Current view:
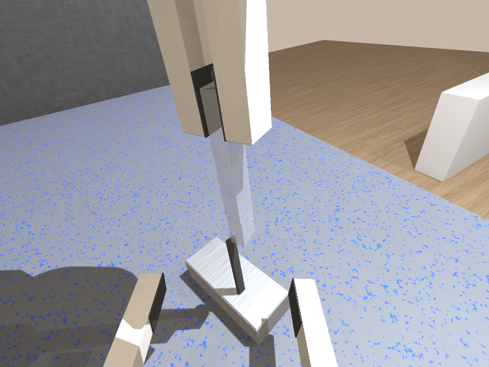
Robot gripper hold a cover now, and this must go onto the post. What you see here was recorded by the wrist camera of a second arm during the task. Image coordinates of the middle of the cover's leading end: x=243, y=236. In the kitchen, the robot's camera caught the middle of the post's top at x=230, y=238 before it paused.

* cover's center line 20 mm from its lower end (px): x=238, y=202
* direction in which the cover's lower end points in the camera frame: [0.11, 0.80, 0.59]
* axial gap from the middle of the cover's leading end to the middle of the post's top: 7.6 mm
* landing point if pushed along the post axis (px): x=245, y=247
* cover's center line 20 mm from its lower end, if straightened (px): x=238, y=202
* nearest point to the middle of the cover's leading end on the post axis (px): x=228, y=227
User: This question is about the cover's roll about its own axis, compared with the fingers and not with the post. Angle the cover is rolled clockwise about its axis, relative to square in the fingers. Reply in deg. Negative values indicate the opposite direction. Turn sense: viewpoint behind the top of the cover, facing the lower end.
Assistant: -3
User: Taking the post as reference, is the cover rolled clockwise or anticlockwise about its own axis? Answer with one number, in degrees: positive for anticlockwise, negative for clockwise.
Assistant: 17
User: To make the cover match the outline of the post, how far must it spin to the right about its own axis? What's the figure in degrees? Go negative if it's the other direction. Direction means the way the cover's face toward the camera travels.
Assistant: -17
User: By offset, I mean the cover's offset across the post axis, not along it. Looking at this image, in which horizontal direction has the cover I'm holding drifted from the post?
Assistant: To the right.
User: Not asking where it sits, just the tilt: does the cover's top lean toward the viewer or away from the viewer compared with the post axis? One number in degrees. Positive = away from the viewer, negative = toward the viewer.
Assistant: 0
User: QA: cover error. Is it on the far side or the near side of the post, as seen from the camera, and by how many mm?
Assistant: Near side, 7.2 mm
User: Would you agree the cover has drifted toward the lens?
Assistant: Yes
